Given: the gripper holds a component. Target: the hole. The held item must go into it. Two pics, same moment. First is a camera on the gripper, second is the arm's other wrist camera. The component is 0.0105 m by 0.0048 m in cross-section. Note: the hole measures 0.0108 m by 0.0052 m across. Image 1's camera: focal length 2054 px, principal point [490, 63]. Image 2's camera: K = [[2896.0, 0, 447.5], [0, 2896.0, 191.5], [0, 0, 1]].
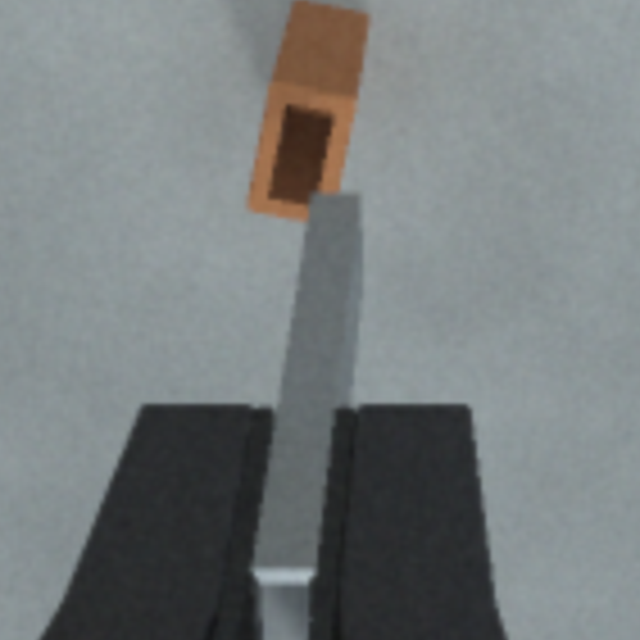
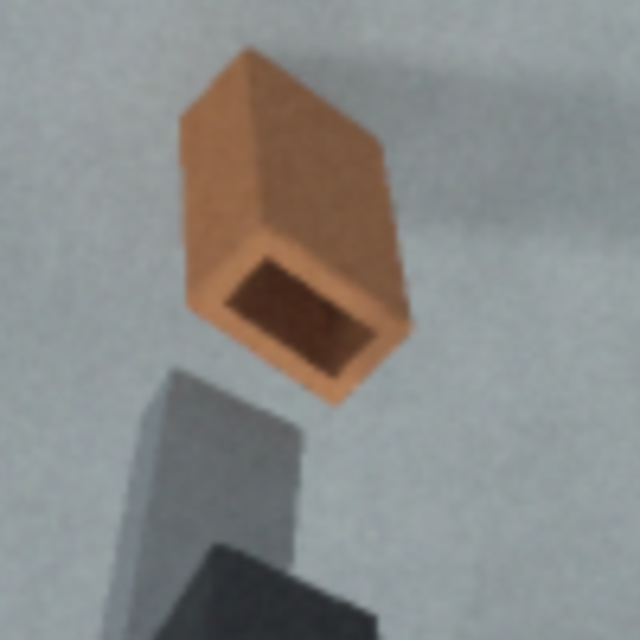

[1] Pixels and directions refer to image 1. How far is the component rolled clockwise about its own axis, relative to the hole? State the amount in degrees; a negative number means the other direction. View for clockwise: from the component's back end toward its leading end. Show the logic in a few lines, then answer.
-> Across its leading end, its midline runs from [320, 234] to [356, 234]
Matched to the hole, that would run from [320, 231] to [355, 238]
So it's rolled about 12° anticlockwise
=> -12
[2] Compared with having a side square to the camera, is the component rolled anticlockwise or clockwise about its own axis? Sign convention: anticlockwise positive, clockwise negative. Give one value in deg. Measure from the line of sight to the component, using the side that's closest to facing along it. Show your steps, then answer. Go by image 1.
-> Across its leading end, its midline runs from [320, 234] to [356, 234]
Square to the camera, that would run from [320, 232] to [356, 237]
So it's rolled about 8° anticlockwise
=> +8
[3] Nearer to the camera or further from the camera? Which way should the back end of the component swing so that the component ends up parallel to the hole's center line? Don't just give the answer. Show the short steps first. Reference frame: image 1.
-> If it were straight, the component would be seen about 24° from end-on
It's seen about 31° from end-on
Its back end leans 31 - 24 = 7° further from the camera, so its leading end points nearer to the camera
=> nearer
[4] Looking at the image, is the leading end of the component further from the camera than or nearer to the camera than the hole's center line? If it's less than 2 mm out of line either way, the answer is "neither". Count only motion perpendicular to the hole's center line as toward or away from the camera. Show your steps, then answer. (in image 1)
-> Image 1: leading end at [338, 234], hole at [300, 155]
Image 2: leading end at [223, 418], hole at [300, 318]
Let g be the gap along the axis, d the offset away from image 1's camera, and s the offset to the right in image 1
s ≈ 5.2 mm
In image 1 it looks 6.9 mm out along the axis: 0.38 g + 0.93 d - 0.03 s = 6.9
In image 2 it looks 6.4 mm out along the axis: 0.53 g - 0.59 d + 0.61 s = 6.4
Solving: g = 10.0 mm, d = 3.5 mm
=> further
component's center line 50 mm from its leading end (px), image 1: [295, 561]
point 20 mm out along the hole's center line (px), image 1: [284, 233]
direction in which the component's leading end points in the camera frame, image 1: [0.00, -0.43, 0.90]
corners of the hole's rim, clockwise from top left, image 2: [266, 256], [378, 333], [333, 380], [221, 303]
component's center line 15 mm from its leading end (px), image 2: [207, 533]
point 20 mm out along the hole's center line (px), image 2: [317, 474]
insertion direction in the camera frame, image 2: [-0.10, -0.49, 0.87]
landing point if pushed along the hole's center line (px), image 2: [219, 342]
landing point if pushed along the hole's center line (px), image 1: [344, 195]
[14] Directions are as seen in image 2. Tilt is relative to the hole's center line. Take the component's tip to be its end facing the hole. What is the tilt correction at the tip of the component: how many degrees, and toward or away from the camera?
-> 4° toward the camera
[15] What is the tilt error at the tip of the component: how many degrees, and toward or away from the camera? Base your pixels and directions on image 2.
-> 4° away from the camera
